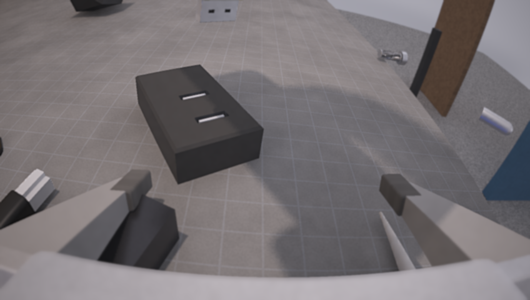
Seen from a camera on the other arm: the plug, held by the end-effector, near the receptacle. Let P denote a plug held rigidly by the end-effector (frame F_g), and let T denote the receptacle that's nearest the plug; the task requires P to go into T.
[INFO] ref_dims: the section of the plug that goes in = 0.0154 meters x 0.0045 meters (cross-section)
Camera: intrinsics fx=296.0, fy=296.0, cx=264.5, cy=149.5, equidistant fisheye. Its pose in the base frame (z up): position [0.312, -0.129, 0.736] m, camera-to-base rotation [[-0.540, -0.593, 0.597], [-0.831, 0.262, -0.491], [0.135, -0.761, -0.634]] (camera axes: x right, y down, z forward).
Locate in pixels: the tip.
(215, 20)

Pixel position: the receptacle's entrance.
(211, 116)

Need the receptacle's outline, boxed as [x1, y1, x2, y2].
[193, 110, 229, 123]

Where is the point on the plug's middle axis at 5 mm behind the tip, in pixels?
(217, 7)

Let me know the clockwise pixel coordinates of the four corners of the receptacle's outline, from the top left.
(193, 117), (224, 110), (229, 115), (198, 123)

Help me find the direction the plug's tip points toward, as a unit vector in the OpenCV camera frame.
[-0.19, 0.74, 0.65]

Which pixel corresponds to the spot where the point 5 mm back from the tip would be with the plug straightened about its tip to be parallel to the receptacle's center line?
(216, 7)

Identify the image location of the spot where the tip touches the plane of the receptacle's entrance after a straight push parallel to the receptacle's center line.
(210, 116)

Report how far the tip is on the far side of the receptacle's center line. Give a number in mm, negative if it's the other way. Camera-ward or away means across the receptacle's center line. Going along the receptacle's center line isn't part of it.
0

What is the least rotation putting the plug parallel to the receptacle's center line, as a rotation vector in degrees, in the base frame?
[-2, 3, 0]

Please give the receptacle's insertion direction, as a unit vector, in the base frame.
[0.00, 0.00, -1.00]

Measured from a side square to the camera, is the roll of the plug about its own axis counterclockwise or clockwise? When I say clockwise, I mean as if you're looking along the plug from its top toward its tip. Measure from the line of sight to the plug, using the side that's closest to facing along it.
counterclockwise

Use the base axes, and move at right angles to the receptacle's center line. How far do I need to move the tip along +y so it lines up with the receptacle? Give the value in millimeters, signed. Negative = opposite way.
0

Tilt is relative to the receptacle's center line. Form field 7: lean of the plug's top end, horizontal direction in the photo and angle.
Right, 3°

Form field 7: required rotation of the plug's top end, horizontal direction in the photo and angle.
Left, 3°
